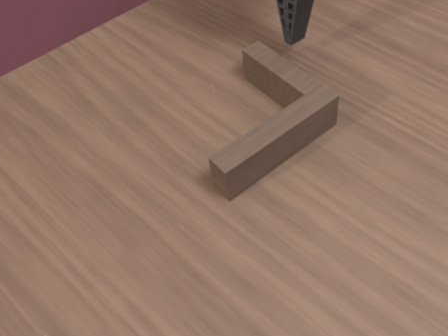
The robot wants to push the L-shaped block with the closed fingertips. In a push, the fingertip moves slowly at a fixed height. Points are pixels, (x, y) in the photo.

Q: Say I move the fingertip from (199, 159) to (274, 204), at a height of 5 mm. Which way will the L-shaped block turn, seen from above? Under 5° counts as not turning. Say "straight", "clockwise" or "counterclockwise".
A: counterclockwise
